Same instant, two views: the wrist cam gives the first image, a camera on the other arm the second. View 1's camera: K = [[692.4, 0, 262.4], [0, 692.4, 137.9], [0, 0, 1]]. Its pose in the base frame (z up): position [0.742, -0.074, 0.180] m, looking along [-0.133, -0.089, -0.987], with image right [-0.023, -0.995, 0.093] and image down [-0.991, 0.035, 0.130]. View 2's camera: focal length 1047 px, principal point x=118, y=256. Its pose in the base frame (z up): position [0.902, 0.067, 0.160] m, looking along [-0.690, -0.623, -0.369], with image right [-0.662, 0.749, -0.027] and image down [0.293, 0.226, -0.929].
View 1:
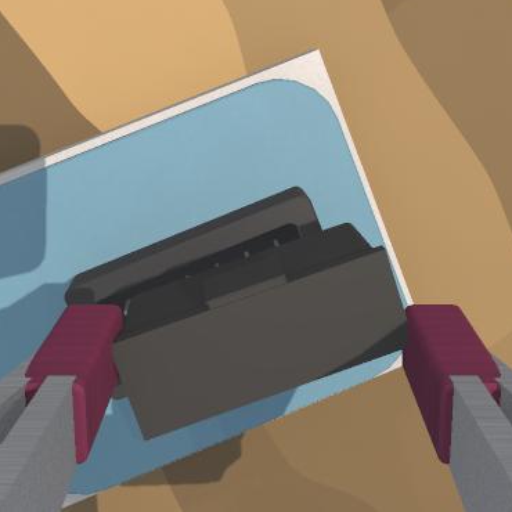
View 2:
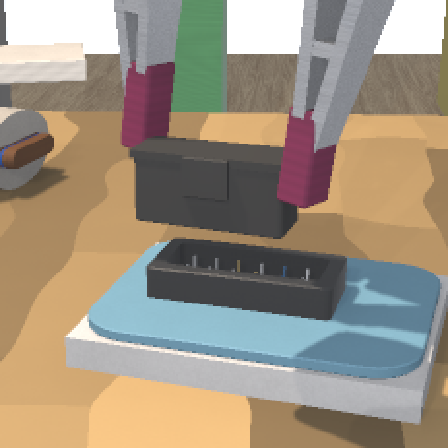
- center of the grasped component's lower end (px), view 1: x=254, y=297
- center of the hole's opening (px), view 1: x=209, y=299
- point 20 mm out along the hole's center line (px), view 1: x=211, y=346
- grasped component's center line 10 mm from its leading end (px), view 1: x=259, y=321
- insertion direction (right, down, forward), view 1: [-0.09, -0.13, 0.99]
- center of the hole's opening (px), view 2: x=247, y=260
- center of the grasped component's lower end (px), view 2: x=215, y=220
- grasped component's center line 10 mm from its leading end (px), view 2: x=215, y=182
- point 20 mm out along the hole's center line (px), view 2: x=248, y=186
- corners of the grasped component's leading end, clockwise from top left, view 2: x=133, y=220, x=155, y=203, x=298, y=220, x=282, y=239
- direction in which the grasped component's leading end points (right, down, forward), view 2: [0.03, 0.93, 0.37]
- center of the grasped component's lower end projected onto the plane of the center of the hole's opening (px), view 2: x=215, y=258
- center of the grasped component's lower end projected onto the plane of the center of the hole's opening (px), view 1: x=249, y=277
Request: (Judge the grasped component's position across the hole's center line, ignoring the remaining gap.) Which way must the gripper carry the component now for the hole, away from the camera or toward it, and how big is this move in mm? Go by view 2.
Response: Toward the camera, 1.3 mm.
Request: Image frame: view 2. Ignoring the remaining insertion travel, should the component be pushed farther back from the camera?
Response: No.
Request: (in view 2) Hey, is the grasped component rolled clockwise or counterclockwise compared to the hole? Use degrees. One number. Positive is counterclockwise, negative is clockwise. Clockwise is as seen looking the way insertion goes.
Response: -3
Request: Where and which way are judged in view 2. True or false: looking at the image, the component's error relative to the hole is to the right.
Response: False
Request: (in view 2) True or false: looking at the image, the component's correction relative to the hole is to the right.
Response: True
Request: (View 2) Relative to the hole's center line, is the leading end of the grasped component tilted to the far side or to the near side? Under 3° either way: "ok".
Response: ok
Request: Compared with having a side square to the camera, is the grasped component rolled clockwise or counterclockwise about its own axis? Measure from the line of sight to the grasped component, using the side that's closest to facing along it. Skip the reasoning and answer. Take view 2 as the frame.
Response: clockwise
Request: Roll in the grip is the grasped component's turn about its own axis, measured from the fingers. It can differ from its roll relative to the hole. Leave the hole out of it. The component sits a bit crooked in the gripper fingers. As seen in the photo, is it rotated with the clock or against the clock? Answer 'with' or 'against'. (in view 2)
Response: against
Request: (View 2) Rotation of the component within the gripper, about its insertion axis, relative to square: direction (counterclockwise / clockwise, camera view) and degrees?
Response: counterclockwise, 18°
